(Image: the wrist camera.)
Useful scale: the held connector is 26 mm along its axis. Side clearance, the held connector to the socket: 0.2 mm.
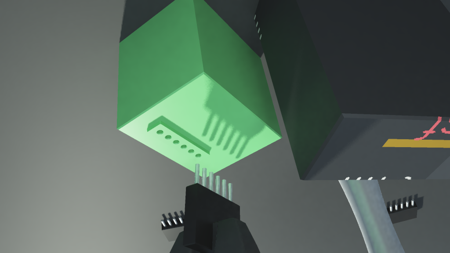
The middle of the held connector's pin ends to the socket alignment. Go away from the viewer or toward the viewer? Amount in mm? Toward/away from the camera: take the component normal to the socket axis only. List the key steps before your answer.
Leading end at [214, 174], socket at [180, 144]
Gap along the axis ≈ 3.6 mm
Pushed straight in, it lands at [213, 165]
Its miss has a component of 24.6 px away from the viewer
Scale that way ≈ 1.79 px/mm
Offset = 24.6 / 1.79 = 13.7 mm
Answer: Toward, 13.7 mm

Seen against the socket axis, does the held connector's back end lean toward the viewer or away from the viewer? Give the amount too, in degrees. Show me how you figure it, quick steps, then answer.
Leading end at [214, 174]
10 mm back along its center line: [214, 203]
If it were straight, that would be at [218, 201]
The difference has a component of 1.4 px away from the viewer
At about 1.53 px/mm, that's 1.4 / 1.53 = 0.9 mm
Its back end leans asin(0.9 / 10) = 5° that way, so its leading end points toward the viewer
Answer: Away, 5°

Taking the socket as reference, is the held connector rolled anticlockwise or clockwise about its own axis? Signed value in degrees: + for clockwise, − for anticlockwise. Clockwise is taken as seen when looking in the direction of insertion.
0

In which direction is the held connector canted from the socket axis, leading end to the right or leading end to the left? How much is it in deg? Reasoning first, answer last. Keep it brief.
Leading end at [214, 174]
10 mm back along its center line: [214, 203]
If it were straight, that would be at [218, 201]
The difference has a component of 4.3 px to the left
At about 3.2 px/mm, that's 4.3 / 3.2 = 1.3 mm
Its back end leans asin(1.3 / 10) = 7° that way, so its leading end points to the right
Answer: Right, 7°
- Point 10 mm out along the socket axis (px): [182, 172]
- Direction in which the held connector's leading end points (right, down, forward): [0.00, -0.84, 0.54]
